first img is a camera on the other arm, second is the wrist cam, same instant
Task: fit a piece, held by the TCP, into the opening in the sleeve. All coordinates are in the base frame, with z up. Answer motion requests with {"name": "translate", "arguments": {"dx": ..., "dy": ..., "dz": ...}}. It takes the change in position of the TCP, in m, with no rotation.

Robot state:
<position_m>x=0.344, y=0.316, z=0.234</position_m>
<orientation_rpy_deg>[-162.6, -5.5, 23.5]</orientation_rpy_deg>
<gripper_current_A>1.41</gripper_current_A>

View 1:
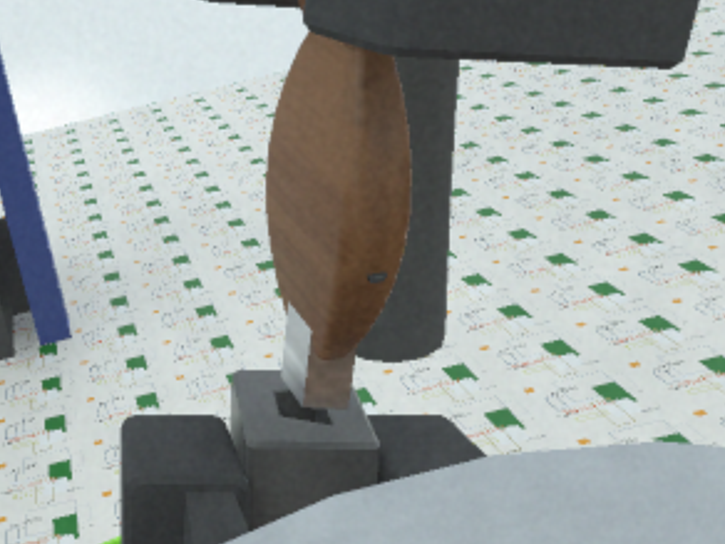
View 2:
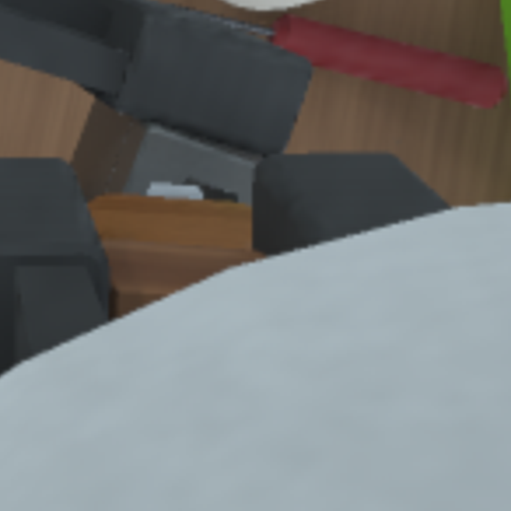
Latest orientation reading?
[-162.6, -5.5, 23.5]
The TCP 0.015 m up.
{"name": "translate", "arguments": {"dx": 0.000, "dy": 0.000, "dz": 0.015}}
